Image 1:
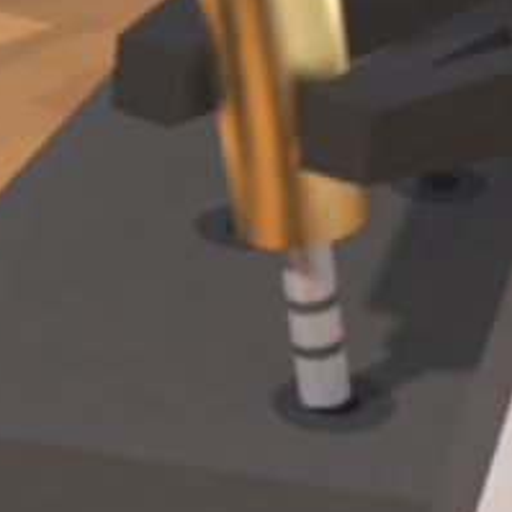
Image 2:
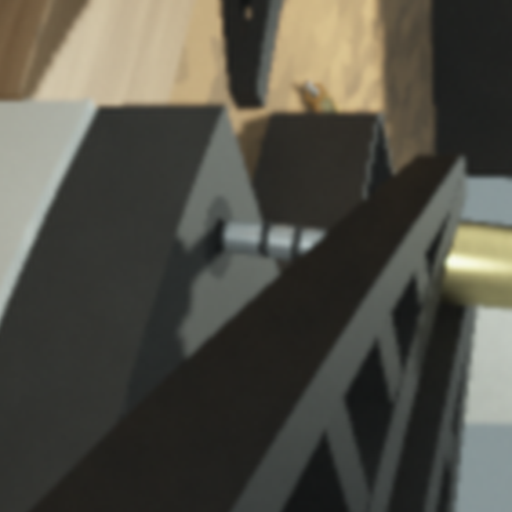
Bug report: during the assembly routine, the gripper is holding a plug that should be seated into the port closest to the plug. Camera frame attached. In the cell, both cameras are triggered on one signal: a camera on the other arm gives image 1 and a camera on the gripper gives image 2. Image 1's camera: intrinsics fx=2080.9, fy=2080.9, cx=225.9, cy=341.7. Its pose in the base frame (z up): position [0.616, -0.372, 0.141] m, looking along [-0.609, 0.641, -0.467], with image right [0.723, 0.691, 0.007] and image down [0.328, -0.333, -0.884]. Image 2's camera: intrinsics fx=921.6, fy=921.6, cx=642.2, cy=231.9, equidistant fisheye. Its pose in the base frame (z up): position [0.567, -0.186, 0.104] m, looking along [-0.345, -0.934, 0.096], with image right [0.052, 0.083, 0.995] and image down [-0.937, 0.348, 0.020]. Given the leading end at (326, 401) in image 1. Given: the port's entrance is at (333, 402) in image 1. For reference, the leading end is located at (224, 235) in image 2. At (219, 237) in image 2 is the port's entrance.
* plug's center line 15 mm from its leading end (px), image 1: (299, 206)
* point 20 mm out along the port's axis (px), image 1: (343, 140)
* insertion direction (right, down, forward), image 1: [-0.01, 0.88, 0.47]
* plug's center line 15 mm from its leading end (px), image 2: (360, 251)
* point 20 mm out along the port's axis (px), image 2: (401, 241)
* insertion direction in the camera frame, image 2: [-1.00, -0.02, -0.10]
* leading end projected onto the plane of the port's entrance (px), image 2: (221, 235)
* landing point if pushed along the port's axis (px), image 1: (326, 405)
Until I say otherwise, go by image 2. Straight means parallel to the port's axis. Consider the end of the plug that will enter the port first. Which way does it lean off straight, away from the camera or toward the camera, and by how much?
Toward the camera, 7°
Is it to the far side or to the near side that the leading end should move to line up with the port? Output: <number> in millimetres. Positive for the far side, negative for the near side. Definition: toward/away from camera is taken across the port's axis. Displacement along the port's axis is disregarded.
-1
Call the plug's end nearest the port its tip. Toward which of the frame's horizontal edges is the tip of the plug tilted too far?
Toward the top edge
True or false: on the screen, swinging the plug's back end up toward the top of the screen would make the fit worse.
False
